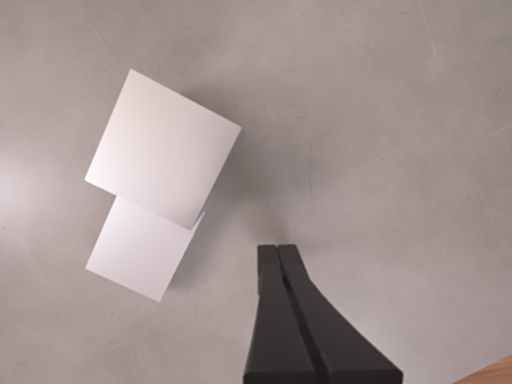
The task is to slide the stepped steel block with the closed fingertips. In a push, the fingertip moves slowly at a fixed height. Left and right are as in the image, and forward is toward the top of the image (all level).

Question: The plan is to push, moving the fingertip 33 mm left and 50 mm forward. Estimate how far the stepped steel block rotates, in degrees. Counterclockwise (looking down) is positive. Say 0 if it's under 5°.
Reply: 26

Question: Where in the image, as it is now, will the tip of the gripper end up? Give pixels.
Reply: [206, 149]

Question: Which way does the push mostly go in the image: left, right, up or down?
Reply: up

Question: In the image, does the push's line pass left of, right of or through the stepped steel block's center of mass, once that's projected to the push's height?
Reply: Right of it
